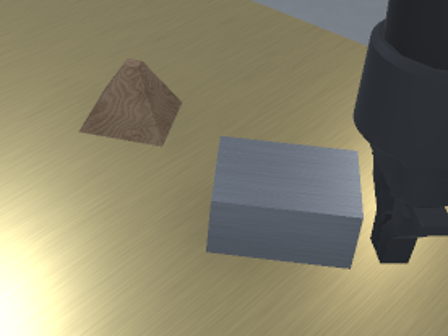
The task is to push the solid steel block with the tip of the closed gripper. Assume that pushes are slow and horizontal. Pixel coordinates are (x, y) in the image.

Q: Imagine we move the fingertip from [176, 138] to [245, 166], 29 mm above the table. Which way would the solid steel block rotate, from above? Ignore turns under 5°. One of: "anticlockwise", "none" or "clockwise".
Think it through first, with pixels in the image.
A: In the image, it goes mostly right.
The center of mass is at [283, 200]. Projected to the push's height, it's at [286, 183].
The push's line passes through the center of mass.
Pushing right, through the center of mass, slides it with almost no turn.
Answer: none
